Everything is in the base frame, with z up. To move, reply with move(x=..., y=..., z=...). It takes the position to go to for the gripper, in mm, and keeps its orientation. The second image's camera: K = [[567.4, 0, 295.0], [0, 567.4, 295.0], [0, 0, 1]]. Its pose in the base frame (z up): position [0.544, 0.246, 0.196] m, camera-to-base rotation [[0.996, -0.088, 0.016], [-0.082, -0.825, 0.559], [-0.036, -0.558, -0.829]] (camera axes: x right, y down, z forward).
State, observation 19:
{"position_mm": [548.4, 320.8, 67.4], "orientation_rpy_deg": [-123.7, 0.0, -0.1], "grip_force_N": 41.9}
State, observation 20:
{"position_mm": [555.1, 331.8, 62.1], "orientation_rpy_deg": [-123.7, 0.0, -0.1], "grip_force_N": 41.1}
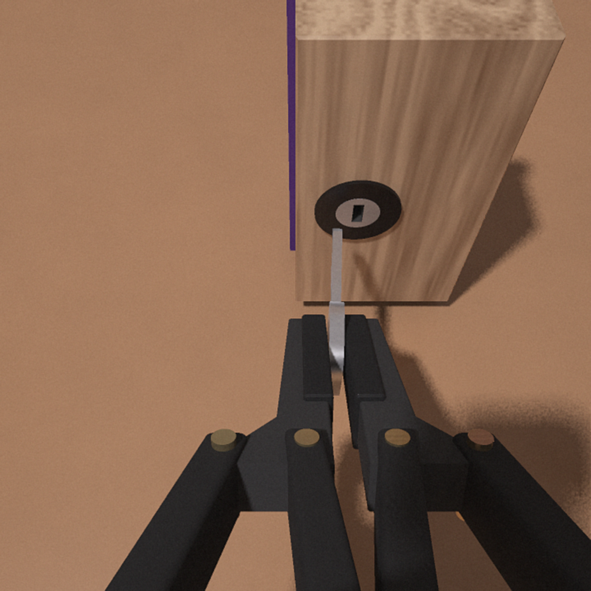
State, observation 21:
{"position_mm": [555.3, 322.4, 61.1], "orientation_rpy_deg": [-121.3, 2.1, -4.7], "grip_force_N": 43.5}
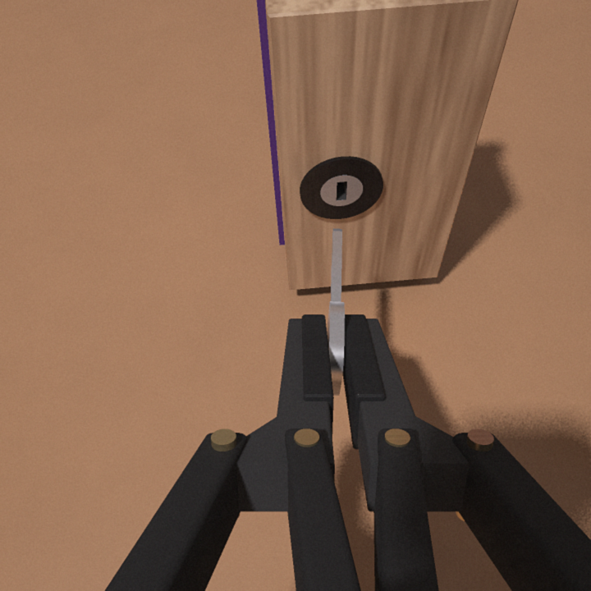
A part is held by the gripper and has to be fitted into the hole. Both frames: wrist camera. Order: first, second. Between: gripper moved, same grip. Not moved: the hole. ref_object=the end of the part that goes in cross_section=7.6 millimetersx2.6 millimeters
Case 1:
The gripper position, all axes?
[555.3, 322.4, 61.1]
